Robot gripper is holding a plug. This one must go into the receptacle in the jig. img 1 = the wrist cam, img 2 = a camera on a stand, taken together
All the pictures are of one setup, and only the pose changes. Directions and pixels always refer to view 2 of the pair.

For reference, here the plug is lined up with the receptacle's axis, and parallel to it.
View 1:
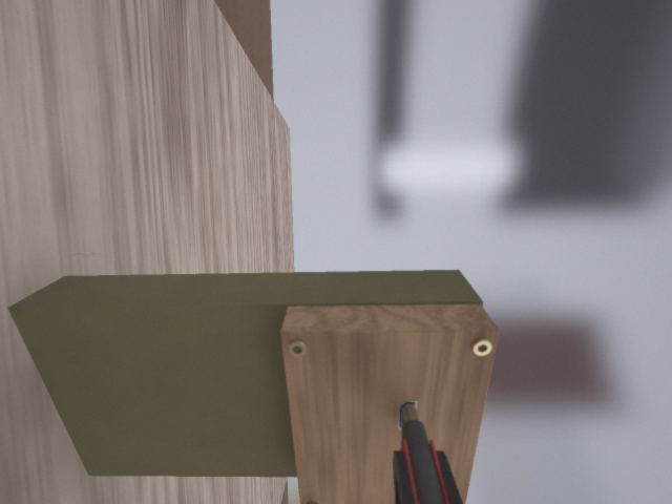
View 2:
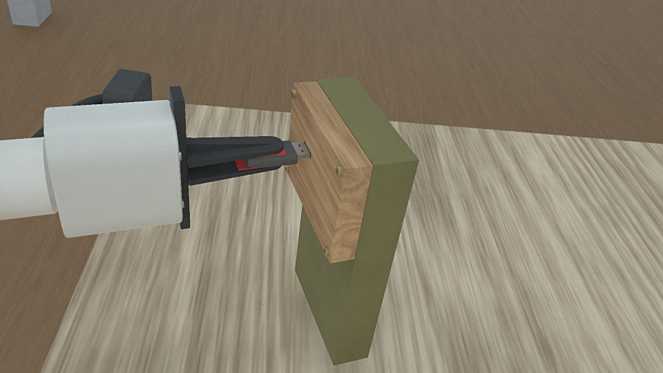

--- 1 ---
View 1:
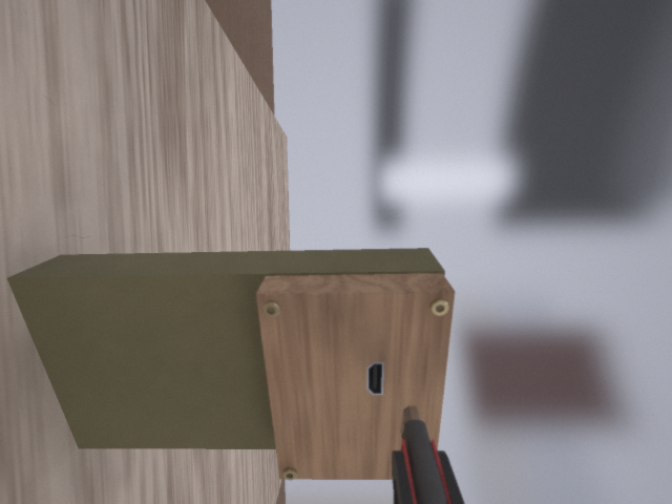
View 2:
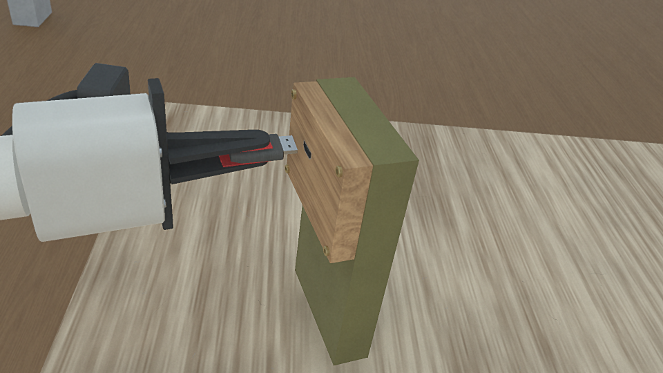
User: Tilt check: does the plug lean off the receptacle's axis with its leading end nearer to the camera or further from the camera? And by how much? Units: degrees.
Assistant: nearer, 3°
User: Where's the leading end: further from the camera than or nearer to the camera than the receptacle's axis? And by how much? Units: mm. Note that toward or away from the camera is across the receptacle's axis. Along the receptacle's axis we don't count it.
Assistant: nearer, 13.5 mm
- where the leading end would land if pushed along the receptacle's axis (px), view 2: (313, 143)

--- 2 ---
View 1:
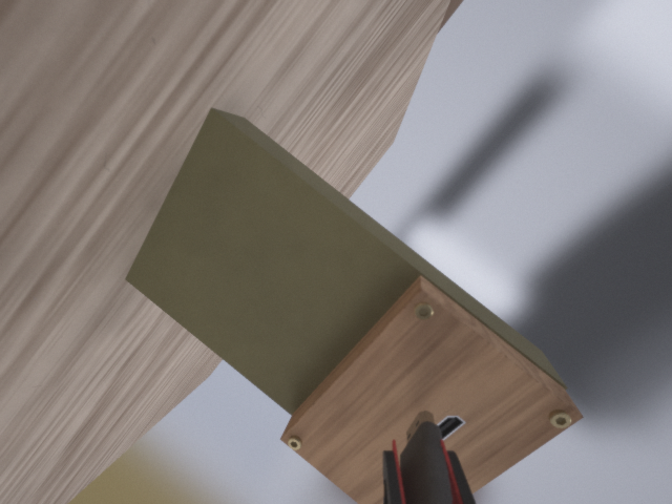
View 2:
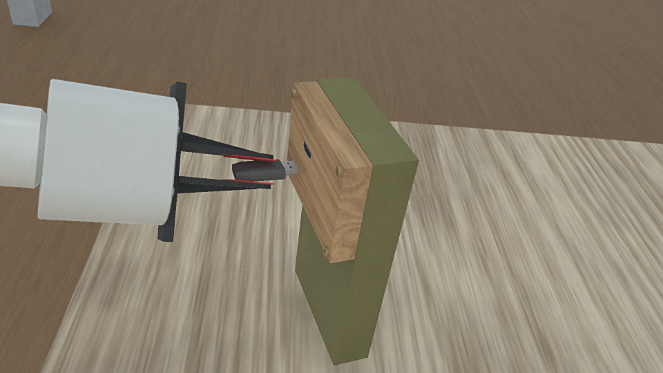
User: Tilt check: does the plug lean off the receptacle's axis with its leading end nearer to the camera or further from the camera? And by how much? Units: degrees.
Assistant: nearer, 2°
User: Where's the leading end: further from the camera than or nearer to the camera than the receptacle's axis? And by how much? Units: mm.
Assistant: further, 6.1 mm
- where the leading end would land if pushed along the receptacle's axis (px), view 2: (306, 167)

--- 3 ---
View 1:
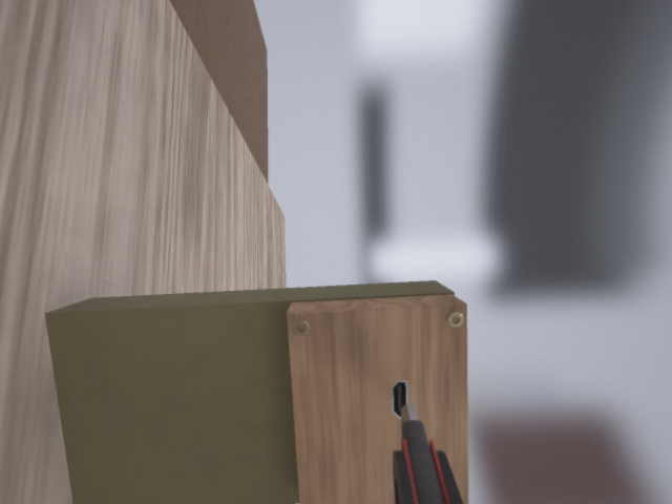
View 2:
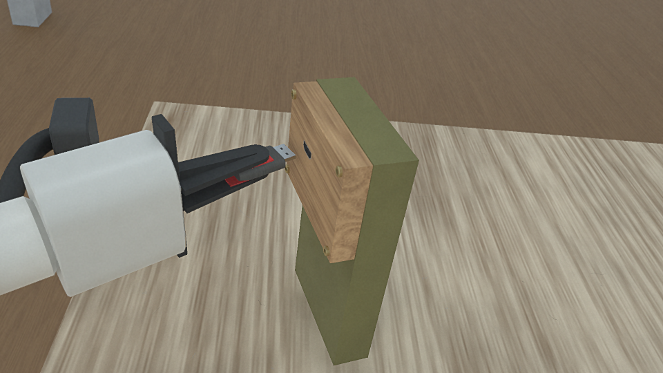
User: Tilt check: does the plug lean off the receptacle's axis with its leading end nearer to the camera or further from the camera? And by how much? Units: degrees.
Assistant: further, 12°
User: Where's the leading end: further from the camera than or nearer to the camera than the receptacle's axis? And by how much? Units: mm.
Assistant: nearer, 0.3 mm
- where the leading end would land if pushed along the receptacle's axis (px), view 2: (307, 150)
